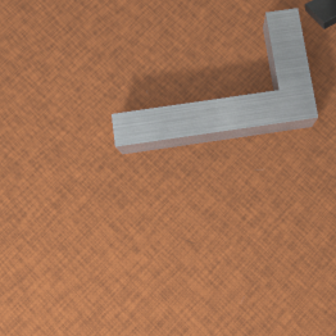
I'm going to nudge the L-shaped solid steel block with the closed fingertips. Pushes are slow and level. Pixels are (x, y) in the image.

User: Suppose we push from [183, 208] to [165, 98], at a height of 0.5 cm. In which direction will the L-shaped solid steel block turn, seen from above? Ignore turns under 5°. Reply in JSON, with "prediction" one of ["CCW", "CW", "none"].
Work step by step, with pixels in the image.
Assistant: In the image, it goes mostly up.
The center of mass is at [236, 101].
The push's line passes left of the center of mass.
Pushing up, left of the center of mass, turns it clockwise.
Answer: {"prediction": "CW"}
